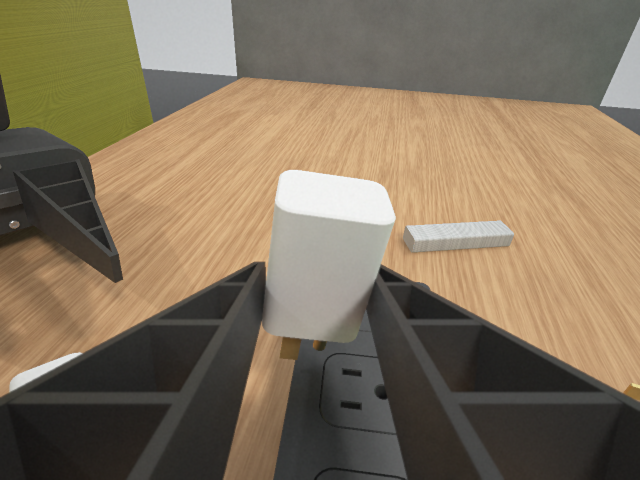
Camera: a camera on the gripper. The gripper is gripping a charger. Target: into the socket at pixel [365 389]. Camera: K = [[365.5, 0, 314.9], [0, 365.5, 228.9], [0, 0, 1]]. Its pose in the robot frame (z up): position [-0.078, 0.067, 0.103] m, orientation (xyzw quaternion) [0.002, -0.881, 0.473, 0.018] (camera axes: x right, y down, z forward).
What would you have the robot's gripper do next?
Tilt the charger's top 7.0 degrees left, pivoting on its tip. Roll it 6.3 degrees clockwise, as seen from its top. Move the charger 23.9 mm right and 9.7 mm closer to the camera. Then push it straight in.

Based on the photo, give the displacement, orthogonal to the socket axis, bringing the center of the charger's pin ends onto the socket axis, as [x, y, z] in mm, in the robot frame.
[-22.4, 12.9, 0.0]

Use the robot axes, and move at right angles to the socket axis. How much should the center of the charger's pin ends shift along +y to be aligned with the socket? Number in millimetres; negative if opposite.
12.9

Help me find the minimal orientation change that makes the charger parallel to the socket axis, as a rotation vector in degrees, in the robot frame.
[0, 7, 0]

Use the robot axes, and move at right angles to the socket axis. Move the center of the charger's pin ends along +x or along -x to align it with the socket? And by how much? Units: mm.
22.4 mm -x

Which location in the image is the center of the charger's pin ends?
(303, 344)

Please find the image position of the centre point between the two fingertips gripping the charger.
(315, 280)

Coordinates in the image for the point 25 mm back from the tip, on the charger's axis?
(313, 296)

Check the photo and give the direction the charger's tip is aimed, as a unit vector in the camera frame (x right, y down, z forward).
[-0.16, 0.82, 0.55]

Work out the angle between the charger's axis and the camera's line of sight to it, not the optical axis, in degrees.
39.1

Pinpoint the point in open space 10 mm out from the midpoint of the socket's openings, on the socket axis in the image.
(369, 372)

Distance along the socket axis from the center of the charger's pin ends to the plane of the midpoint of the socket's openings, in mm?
7.7 mm

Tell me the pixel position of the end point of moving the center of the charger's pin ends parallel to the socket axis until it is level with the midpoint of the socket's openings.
(302, 358)
